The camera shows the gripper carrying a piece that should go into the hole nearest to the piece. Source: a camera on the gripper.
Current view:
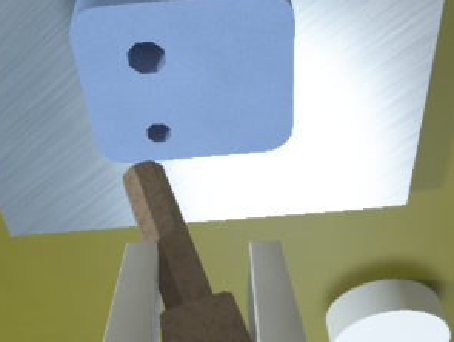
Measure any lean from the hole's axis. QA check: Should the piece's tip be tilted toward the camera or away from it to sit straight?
The tip should be tilted 8.3° away from the camera.
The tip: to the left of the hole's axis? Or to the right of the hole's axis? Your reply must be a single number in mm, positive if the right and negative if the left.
0.5
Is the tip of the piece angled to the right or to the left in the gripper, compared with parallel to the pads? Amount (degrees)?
left, 18.8°
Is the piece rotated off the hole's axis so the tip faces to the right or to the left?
left
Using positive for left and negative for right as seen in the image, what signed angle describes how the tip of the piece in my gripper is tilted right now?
18.6°
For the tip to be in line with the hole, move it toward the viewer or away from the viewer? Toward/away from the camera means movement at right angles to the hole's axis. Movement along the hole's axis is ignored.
toward
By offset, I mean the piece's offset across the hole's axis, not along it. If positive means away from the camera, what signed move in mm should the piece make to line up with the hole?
-7.4 mm
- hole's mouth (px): (146, 58)
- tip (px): (142, 173)
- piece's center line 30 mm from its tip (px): (193, 312)
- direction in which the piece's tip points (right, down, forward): [-0.33, -0.75, 0.58]
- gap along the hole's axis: 28.6 mm
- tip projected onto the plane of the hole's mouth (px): (147, 85)
